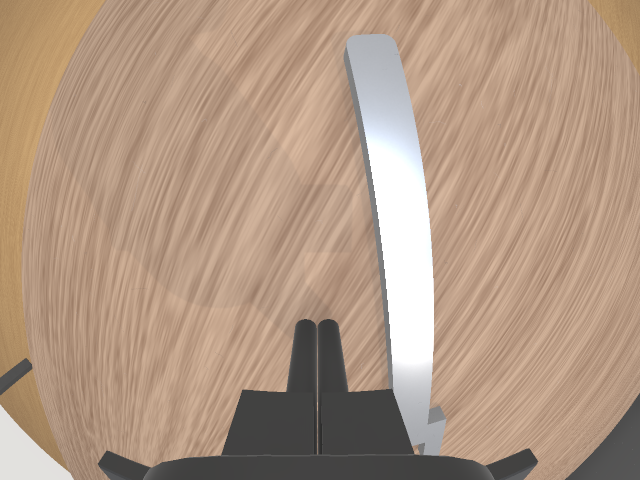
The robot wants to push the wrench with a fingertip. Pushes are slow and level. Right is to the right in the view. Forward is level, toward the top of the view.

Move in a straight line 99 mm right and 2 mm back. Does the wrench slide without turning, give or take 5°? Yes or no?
No
